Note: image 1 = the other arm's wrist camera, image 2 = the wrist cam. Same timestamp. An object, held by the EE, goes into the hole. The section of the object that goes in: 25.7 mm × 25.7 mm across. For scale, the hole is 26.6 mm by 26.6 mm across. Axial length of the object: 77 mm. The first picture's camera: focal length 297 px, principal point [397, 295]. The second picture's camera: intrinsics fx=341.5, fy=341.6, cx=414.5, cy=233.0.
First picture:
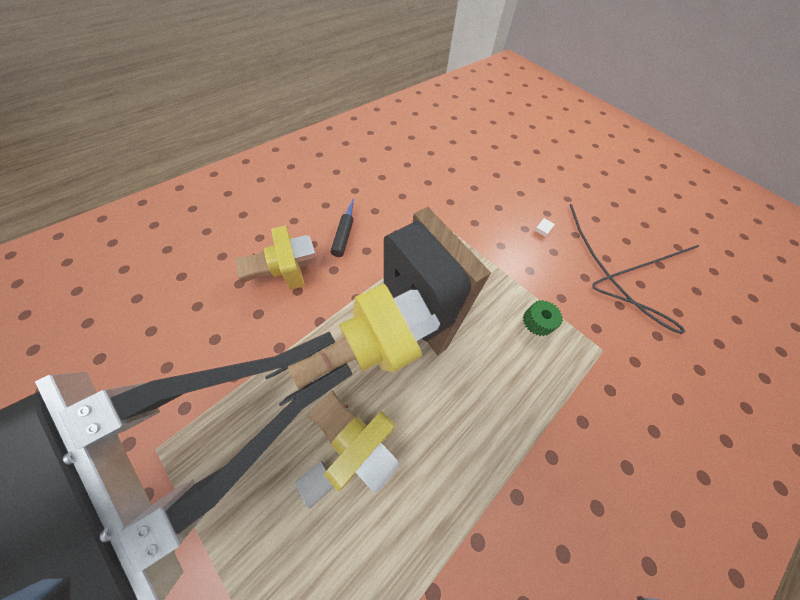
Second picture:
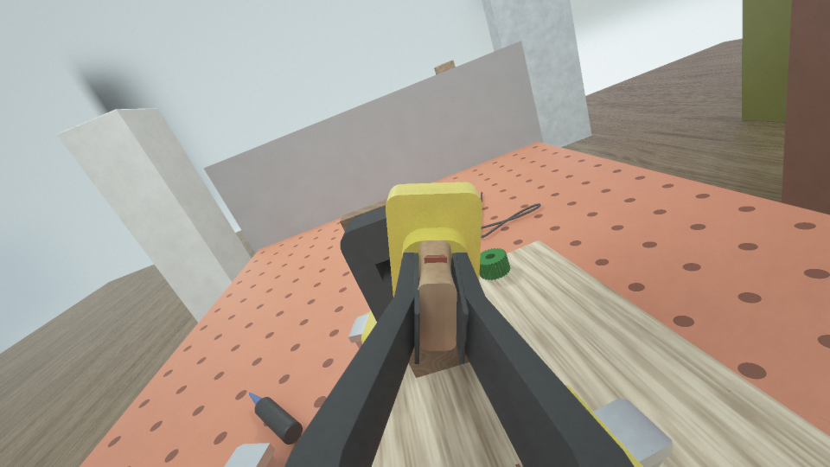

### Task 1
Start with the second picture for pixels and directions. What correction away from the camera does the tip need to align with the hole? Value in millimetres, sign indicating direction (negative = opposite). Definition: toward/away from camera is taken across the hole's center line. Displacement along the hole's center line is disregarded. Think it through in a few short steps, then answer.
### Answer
The second picture: tip at [433, 224], hole at [400, 266]
The first picture: tip at [424, 309], hole at [405, 287]
Let g be the gap along the axis, d the offset away from the second picture's camera, and s the offset to the right in the second picture
s ≈ 19.7 mm
In the second picture it looks -22.7 mm out along the axis: 0.47 g + 0.88 d - 0.09 s = -22.7
In the first picture it looks -3.2 mm out along the axis: 0.94 g + 0.33 d - 0.04 s = -3.2
Solving: g = 7.1 mm, d = -27.6 mm
Final answer: 27.6
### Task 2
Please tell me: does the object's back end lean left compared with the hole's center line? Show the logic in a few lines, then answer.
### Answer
Tip at [433, 224]
50 mm back along its center line: [435, 274]
If it were straight, that would be at [442, 269]
The difference has a component of 6.9 px left
At about 2.5 px/mm, that's 6.9 / 2.5 = 2.8 mm
Its back end leans asin(2.8 / 50) = 3° that way, so its tip points right
Final answer: yes
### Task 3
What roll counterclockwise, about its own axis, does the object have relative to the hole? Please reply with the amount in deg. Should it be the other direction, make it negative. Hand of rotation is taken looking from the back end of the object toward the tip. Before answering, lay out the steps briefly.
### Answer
Across its tip, its midline runs from [412, 224] to [454, 223]
Matched to the hole, that would run from [413, 230] to [453, 217]
So it's rolled about 18° clockwise
Final answer: -18
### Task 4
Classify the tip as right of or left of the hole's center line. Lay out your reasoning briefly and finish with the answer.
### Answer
Tip at [433, 224], hole at [400, 266]
Gap along the axis ≈ 7.2 mm
Pushed straight in, it lands at [432, 219]
Its miss has a component of 34.7 px right
Scale that way ≈ 1.76 px/mm
Offset = 34.7 / 1.76 = 19.7 mm
Final answer: right
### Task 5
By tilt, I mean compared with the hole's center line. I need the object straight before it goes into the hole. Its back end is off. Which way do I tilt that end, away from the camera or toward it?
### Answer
Toward the camera.
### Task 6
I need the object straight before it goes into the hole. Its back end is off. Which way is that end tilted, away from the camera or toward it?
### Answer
Away from the camera.
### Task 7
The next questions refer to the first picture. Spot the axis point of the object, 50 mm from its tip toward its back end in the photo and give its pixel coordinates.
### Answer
[345, 351]
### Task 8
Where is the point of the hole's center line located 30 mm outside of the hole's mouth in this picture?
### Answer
[367, 308]
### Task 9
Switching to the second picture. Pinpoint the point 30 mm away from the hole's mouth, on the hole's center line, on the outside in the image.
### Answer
[399, 294]
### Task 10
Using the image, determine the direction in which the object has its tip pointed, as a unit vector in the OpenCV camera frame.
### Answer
[0.03, -0.43, 0.90]
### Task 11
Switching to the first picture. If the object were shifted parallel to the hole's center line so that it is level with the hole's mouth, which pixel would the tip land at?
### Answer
[434, 302]
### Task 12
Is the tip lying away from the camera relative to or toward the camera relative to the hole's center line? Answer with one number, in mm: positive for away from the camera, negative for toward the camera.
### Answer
-29.0
